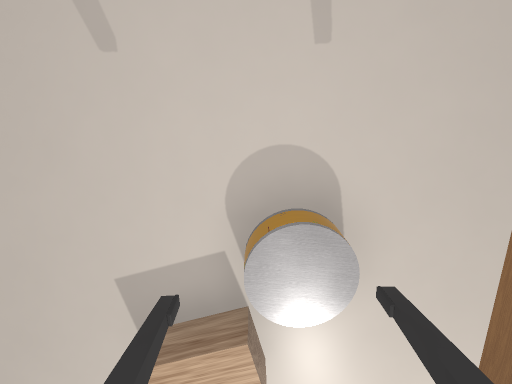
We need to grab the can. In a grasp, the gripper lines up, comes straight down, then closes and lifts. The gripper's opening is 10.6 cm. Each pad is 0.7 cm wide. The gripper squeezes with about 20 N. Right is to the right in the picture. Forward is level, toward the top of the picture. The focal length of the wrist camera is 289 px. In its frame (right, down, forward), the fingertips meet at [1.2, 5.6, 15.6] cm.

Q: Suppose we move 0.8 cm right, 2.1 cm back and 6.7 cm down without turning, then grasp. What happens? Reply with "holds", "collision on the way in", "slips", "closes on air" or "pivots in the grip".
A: collision on the way in

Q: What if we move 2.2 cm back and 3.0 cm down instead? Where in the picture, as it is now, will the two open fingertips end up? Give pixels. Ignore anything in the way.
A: [193, 300] and [353, 293]

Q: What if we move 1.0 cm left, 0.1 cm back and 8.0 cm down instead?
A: [191, 239] and [322, 233]

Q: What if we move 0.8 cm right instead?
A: [194, 299] and [390, 291]

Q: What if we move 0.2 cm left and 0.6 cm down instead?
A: [179, 292] and [368, 284]
